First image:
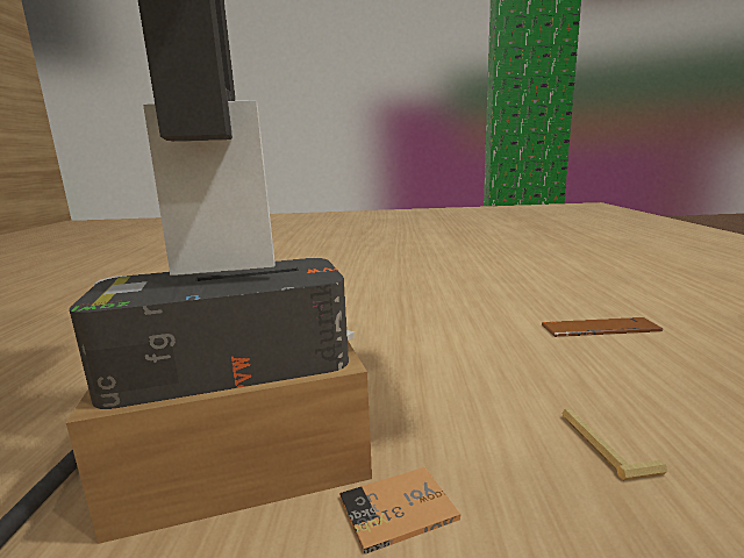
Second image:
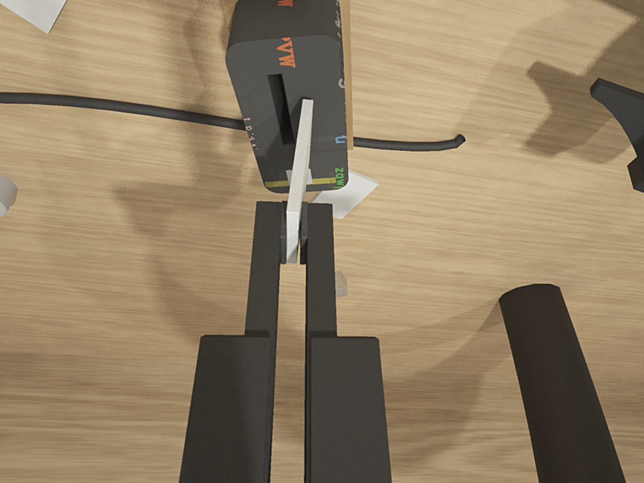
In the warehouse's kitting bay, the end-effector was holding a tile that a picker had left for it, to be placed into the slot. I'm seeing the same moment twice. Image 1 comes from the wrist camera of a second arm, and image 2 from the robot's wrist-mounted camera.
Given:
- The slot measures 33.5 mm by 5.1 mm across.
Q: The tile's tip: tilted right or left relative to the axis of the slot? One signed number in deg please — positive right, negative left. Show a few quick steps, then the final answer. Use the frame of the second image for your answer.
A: Tip at [306, 132]
50 mm back along its center line: [292, 238]
If it were straight, that would be at [305, 238]
The difference has a component of 13.0 px left
At about 3.01 px/mm, that's 13.0 / 3.01 = 4.3 mm
Its tail end leans asin(4.3 / 50) = 5° that way, so its tip points right
So: +5
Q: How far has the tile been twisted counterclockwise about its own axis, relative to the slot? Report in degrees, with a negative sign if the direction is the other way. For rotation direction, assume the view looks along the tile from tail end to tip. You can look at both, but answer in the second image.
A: -9
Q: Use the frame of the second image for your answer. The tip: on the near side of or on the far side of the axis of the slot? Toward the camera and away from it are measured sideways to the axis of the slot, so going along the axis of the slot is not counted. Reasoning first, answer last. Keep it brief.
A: The second image: tip at [306, 132], slot at [282, 112]
The first image: tip at [224, 270], slot at [248, 273]
Let g be the gap along the axis, d the offset away from the second image's camera, and s the offset to the right in the second image
s ≈ 9.6 mm
In the second image it looks 6.7 mm out along the axis: 0.65 g + 0.76 d - 0.03 s = 6.7
In the first image it looks 1.9 mm out along the axis: 0.97 g + 0.04 d - 0.23 s = 1.9
Solving: g = 4.0 mm, d = 5.8 mm
So: far side
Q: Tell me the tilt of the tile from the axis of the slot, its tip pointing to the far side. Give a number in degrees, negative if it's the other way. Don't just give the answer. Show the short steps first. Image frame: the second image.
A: If it were straight, the tile would be seen about 43° from end-on
It's seen about 44° from end-on
Its tail end leans 44 - 43 = 1° to the far side, so its tip points to the near side
So: -1
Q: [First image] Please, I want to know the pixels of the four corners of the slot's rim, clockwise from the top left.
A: [197, 277], [296, 267], [297, 270], [196, 281]
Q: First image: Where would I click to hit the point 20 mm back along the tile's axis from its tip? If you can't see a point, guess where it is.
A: [215, 207]
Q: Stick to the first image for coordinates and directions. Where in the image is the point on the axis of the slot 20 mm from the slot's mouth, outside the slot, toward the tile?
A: [241, 216]
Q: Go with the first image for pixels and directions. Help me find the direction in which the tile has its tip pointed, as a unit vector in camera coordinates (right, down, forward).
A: [0.06, 0.98, 0.20]
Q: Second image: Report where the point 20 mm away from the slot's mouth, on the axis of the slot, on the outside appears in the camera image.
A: [280, 150]
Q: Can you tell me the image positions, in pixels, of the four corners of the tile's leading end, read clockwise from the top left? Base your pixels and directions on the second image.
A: [303, 98], [313, 100], [309, 160], [300, 159]
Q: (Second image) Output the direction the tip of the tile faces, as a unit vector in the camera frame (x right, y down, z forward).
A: [0.07, -0.85, 0.52]
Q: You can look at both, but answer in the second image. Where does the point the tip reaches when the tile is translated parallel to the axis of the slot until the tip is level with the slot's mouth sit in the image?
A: [306, 125]
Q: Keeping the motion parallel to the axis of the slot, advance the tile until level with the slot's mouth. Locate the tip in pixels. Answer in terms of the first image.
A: [225, 282]
